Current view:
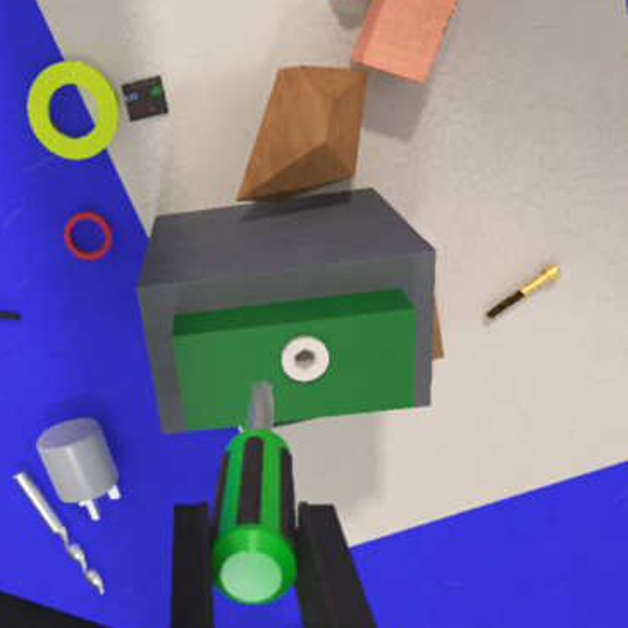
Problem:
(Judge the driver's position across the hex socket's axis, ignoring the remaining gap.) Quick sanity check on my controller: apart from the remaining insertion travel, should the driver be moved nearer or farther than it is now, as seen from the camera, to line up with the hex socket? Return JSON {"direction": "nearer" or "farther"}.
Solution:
{"direction": "farther"}

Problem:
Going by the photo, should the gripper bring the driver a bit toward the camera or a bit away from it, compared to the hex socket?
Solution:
A bit away from the camera, 8.0 mm.

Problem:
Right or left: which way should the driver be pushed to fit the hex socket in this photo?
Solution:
It should be pushed to the right.

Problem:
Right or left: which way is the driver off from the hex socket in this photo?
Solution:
It's off to the left.

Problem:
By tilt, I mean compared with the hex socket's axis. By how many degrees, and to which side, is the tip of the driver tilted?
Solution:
4° to the right

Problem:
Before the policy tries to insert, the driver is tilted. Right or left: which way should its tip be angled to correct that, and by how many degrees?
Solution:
Left, 4 degrees

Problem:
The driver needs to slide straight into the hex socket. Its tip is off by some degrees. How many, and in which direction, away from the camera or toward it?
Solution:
8 degrees, away from the camera.
